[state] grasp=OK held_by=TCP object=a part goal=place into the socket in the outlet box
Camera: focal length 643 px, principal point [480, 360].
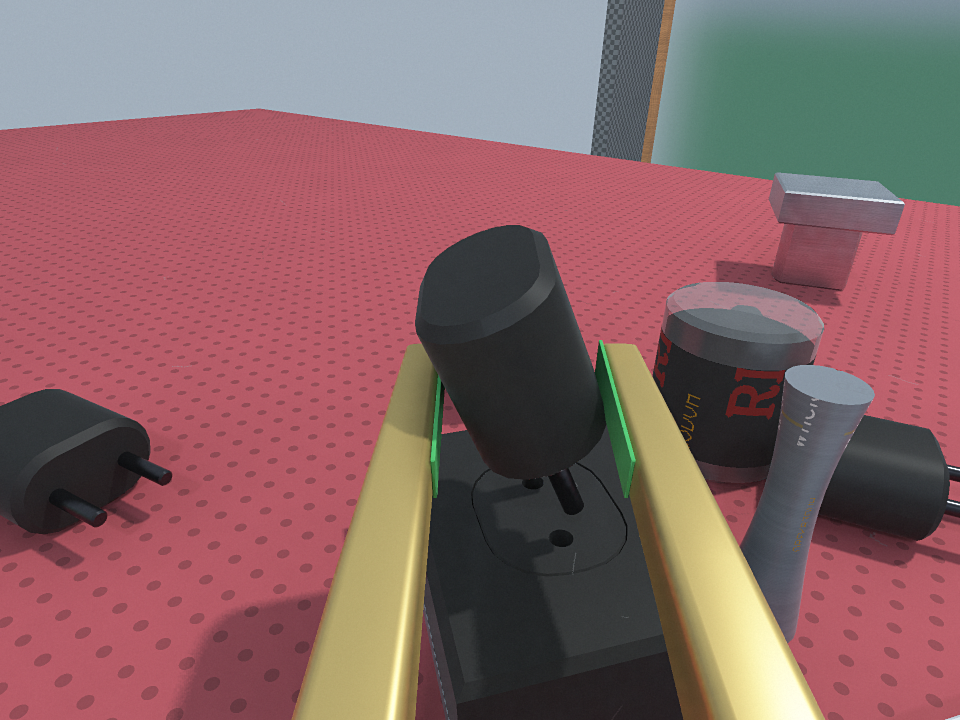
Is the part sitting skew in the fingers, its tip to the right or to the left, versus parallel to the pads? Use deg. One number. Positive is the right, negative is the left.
21.6
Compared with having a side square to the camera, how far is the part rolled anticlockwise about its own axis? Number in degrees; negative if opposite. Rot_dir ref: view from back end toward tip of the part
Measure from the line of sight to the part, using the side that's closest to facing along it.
-9.1
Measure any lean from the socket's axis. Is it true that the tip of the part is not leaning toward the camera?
Yes
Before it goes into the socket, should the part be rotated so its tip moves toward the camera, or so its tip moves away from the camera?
It should be rotated so its tip moves toward the camera.
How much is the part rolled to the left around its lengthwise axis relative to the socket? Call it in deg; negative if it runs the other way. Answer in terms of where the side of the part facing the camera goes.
14.0
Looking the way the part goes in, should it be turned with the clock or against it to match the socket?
Against it
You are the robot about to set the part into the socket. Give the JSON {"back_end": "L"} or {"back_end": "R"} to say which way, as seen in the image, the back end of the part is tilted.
{"back_end": "L"}
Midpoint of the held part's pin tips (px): [568, 475]
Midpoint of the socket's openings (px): [546, 508]
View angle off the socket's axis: 48.9 degrees
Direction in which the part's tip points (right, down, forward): [0.37, 0.78, 0.51]
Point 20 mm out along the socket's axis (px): [547, 434]
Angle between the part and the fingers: 92.1 degrees
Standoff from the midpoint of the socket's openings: 8.9 mm
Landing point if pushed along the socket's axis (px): [566, 507]
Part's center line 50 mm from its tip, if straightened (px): [577, 253]
